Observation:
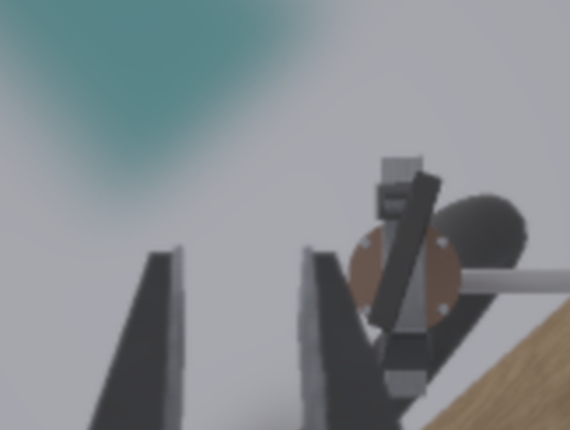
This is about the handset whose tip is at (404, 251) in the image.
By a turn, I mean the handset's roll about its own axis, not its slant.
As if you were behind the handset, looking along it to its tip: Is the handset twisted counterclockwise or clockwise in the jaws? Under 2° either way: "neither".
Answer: counterclockwise
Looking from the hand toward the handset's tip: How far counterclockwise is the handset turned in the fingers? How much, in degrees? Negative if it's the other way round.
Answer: 19
